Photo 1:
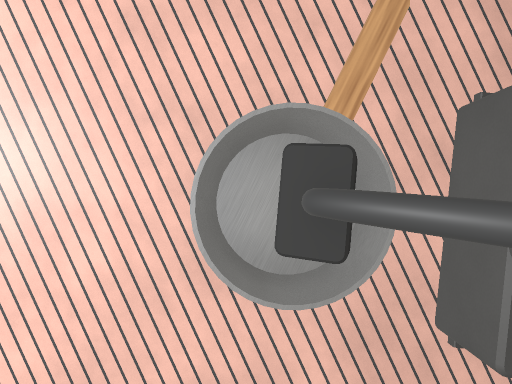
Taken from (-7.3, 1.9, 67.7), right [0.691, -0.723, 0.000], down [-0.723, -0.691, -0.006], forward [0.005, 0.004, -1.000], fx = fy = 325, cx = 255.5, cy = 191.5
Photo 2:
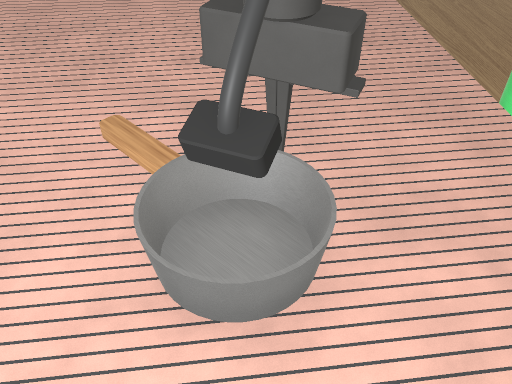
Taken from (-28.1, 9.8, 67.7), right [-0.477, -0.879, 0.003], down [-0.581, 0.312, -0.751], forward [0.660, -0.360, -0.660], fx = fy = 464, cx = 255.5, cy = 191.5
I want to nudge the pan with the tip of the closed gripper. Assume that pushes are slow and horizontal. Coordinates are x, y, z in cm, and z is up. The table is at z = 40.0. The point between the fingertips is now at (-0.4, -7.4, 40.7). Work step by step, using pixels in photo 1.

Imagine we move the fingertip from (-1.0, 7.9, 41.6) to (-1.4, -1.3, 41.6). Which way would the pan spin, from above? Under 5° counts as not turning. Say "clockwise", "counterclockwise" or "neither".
Center of mass: (292, 197)
Path: (256, 85) to (335, 168)
Looking along the push, its line passes 4.2 cm left of the center of mass.
Pushing on the left turns it clockwise.
Answer: clockwise
